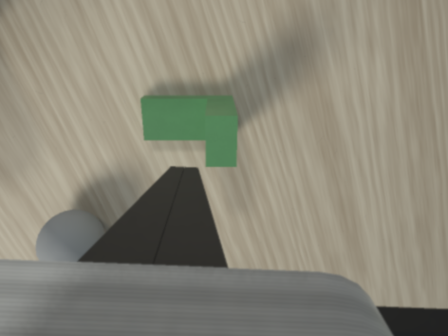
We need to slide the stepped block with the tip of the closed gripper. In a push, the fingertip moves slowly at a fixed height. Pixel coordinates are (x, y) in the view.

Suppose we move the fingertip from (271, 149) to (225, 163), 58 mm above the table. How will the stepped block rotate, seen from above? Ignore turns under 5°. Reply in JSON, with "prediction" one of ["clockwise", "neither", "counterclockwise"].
{"prediction": "clockwise"}

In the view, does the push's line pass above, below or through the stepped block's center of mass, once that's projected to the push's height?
Below it

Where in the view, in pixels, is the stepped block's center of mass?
(204, 123)

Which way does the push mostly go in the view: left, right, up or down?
left
